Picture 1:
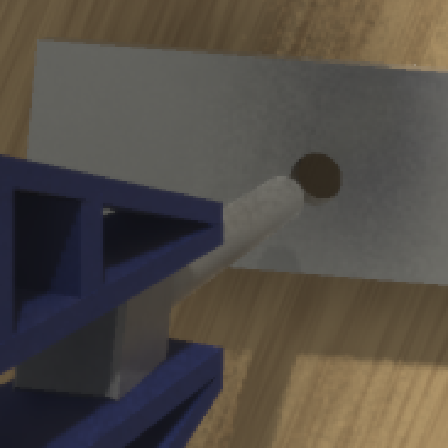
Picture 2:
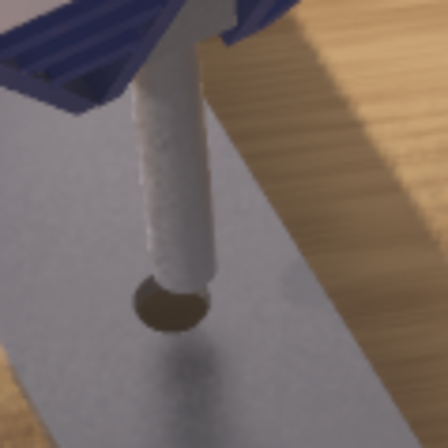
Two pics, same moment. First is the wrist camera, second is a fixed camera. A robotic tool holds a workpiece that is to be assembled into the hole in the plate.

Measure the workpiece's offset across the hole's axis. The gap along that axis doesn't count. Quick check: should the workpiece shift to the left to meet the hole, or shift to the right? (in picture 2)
It should shift to the left.
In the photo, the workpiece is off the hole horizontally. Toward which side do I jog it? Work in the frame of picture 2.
The left side
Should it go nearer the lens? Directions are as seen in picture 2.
No
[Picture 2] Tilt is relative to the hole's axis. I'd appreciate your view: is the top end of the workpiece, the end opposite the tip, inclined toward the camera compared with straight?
Yes
